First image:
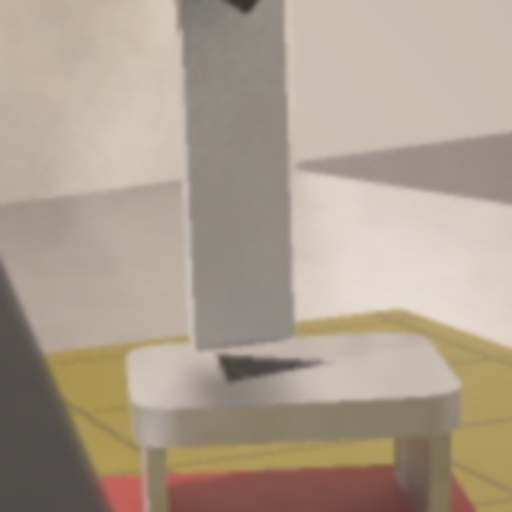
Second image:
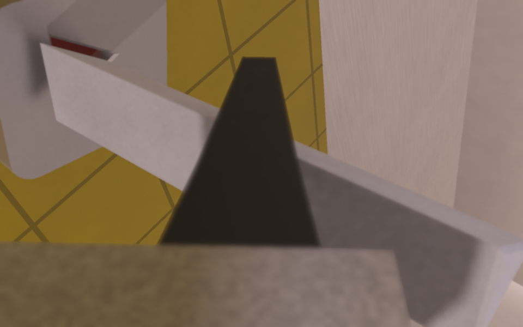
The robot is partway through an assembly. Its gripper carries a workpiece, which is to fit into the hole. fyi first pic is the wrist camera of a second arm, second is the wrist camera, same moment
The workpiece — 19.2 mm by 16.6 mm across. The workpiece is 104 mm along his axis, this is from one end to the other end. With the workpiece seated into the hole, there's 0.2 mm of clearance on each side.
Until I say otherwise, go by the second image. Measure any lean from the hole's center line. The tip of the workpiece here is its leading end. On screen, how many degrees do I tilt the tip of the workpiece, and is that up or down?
4.1°, up
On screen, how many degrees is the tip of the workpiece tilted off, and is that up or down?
4.1°, down
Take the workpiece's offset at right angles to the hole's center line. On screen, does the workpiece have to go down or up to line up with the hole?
Up
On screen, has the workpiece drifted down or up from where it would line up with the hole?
Down
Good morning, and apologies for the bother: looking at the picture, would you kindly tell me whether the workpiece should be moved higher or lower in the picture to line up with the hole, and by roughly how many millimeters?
Higher, by 2.4 mm
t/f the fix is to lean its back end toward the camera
false
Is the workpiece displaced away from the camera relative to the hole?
No
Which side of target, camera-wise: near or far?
Near.
